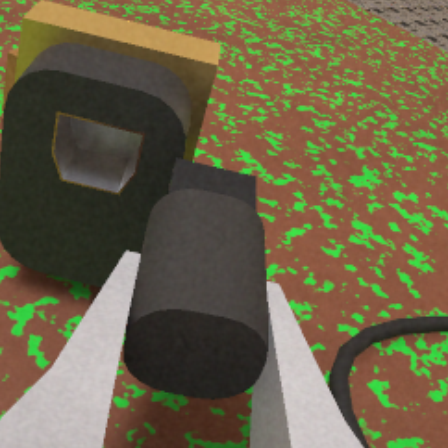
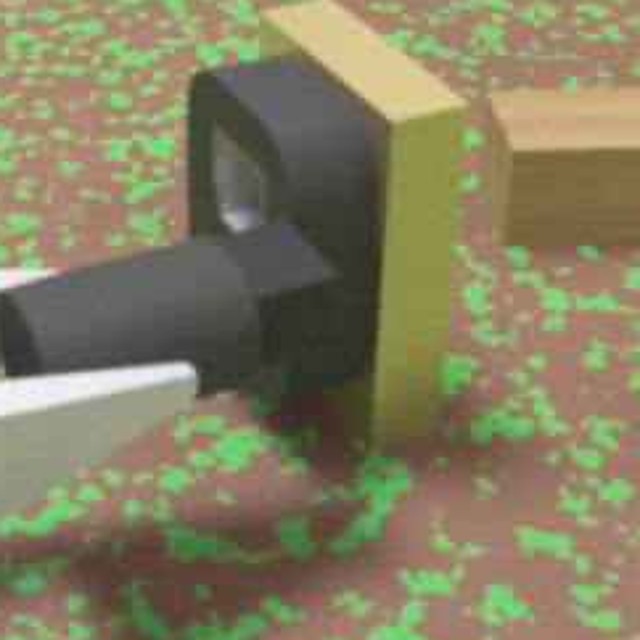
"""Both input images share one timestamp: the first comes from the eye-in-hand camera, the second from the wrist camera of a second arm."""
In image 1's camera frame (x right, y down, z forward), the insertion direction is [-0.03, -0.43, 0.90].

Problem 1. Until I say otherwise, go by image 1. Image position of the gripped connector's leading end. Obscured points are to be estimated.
(208, 194)
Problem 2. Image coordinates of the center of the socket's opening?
(95, 156)
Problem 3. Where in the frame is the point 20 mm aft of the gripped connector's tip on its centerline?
(202, 255)
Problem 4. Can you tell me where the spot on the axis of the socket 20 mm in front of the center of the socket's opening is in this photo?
(72, 212)
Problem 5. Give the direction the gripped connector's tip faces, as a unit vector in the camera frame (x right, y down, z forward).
[-0.03, -0.43, 0.90]
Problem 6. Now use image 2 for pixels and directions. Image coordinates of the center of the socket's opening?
(239, 194)
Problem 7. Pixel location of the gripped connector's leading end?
(310, 286)
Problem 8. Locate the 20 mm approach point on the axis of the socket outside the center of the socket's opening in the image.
(122, 222)
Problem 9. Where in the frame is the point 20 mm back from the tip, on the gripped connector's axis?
(187, 320)
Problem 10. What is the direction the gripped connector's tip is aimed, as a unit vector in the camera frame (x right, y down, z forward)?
[0.89, -0.21, 0.40]
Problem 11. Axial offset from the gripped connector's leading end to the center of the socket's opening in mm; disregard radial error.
0.2 mm
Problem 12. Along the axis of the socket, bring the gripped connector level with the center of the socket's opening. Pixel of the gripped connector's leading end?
(311, 286)
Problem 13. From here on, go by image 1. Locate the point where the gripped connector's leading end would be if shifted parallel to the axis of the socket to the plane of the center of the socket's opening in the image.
(208, 194)
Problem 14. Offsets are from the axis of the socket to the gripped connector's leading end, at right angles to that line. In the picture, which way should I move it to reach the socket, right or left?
left
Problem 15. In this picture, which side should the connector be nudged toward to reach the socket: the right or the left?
It should be nudged toward the left.
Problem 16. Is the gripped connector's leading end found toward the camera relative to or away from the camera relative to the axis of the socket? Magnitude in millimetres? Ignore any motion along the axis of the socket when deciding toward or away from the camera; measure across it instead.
away, 2.1 mm
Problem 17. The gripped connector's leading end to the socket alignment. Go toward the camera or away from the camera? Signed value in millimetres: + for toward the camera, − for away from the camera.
2.1
